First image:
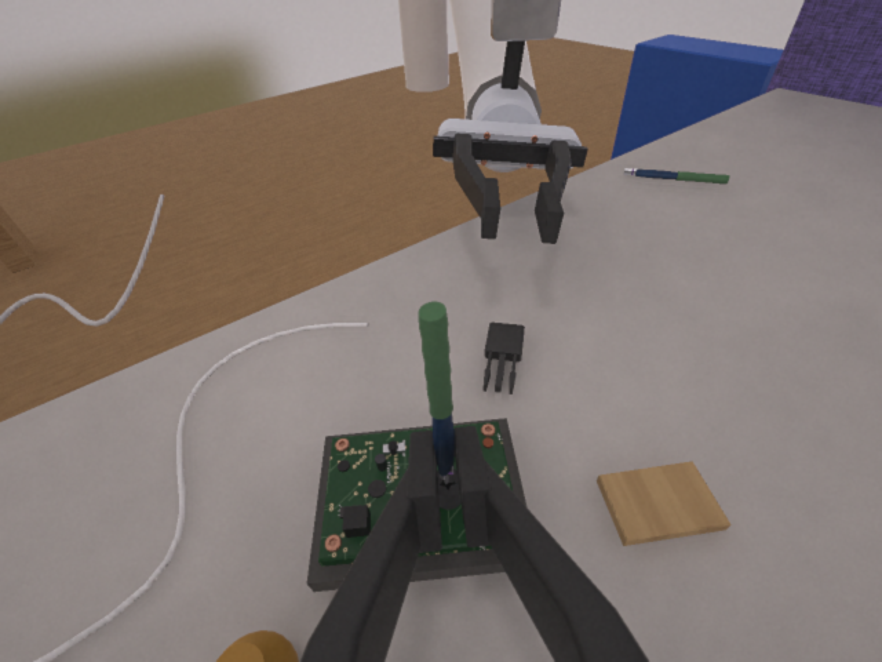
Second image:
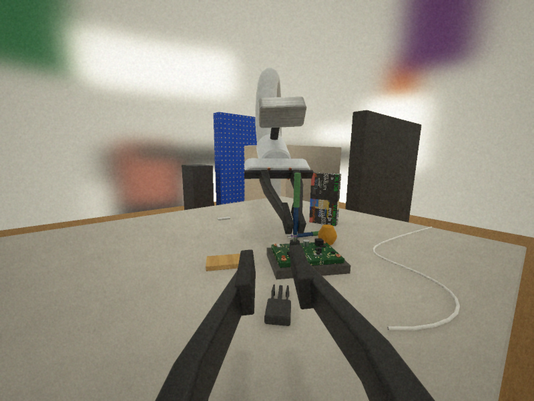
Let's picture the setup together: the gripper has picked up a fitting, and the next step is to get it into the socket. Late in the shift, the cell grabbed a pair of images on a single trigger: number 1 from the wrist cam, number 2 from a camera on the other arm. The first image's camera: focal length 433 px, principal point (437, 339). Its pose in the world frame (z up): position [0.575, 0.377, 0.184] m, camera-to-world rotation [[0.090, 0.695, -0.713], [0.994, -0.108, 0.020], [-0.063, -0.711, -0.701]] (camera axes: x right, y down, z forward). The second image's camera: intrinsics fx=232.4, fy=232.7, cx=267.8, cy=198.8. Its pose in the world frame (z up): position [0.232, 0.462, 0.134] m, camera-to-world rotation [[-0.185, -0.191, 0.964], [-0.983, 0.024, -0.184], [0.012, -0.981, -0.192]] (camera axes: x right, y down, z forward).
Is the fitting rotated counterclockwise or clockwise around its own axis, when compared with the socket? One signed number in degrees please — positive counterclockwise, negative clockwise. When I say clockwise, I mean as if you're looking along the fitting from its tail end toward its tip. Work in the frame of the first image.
-25
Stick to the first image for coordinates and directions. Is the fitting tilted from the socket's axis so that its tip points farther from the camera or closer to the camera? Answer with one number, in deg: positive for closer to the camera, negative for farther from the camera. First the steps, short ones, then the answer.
If it were straight, the fitting would be seen about 28° from end-on
It's seen about 29° from end-on
Its tail end leans 29 - 28 = 1° farther from the camera, so its tip points closer to the camera
=> +1
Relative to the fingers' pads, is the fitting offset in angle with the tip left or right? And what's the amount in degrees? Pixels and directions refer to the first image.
0°
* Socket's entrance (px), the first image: (447, 481)
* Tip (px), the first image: (447, 478)
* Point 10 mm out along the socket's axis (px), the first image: (446, 468)
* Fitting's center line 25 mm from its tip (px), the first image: (444, 442)
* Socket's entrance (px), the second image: (294, 241)
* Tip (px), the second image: (294, 241)
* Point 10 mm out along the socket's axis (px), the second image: (295, 233)
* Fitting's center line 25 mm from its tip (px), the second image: (295, 221)
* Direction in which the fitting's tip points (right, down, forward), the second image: [-0.01, 0.98, 0.21]
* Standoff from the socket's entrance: 0.2 mm
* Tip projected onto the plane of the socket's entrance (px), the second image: (294, 241)
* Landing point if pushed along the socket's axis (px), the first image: (447, 478)
